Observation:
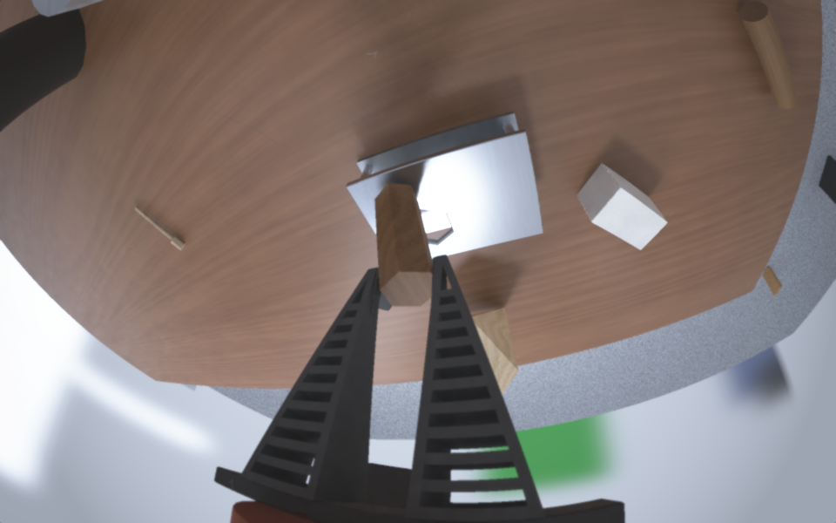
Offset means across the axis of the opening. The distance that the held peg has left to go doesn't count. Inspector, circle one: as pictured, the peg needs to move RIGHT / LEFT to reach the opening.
Right
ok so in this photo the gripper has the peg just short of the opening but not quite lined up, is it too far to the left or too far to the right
too far to the left
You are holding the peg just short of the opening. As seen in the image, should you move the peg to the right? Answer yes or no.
Yes
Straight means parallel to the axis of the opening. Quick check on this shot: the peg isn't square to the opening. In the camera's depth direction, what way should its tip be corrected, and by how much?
Toward the camera, 2°
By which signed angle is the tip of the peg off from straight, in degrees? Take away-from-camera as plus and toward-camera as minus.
+2°
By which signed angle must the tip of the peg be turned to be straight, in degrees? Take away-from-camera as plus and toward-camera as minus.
-2°
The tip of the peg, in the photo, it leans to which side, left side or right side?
left
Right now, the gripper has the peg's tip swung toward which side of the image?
Left
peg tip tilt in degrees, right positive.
-11
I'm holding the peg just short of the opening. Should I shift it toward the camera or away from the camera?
I should shift it away from the camera.
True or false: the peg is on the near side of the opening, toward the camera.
True
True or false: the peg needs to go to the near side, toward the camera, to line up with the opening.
False
